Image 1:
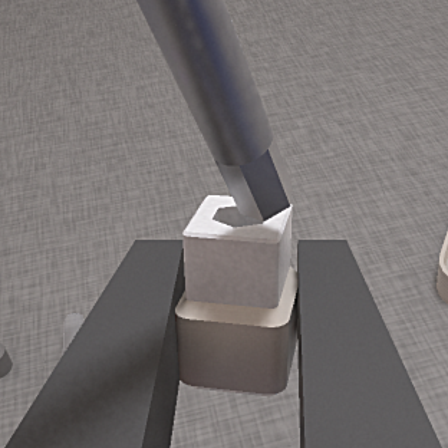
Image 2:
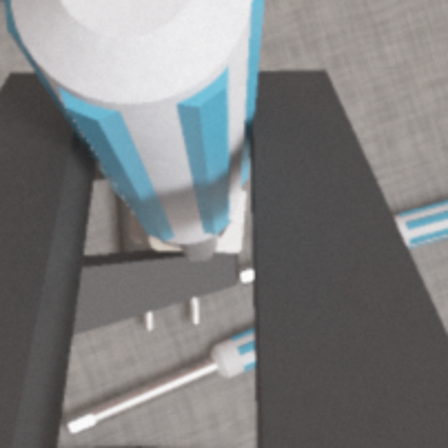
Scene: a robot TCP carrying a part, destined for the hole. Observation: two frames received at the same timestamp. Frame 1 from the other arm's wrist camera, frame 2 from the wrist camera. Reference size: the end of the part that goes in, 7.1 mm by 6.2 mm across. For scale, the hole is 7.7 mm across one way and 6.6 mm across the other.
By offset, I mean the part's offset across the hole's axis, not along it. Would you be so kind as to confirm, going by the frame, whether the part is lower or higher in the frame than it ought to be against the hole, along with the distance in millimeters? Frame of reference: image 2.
Lower, 5.2 mm

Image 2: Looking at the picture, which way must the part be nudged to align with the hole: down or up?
Up

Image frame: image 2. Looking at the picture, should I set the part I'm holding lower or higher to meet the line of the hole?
higher

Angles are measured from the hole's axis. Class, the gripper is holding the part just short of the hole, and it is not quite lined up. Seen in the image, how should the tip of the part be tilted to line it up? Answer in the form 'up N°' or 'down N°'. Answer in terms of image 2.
up 6°

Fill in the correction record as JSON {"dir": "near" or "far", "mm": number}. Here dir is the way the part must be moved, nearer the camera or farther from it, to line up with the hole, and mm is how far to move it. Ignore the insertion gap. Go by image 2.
{"dir": "far", "mm": 3.7}

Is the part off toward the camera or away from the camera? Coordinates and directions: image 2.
toward the camera

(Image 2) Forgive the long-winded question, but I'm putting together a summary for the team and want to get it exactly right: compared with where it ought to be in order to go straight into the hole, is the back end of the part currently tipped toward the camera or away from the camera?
Toward

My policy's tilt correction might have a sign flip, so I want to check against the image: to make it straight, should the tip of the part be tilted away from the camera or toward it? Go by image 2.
The tip should be tilted toward the camera.

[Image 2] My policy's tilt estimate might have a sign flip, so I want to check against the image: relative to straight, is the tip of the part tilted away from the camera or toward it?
The tip is tilted away from the camera.
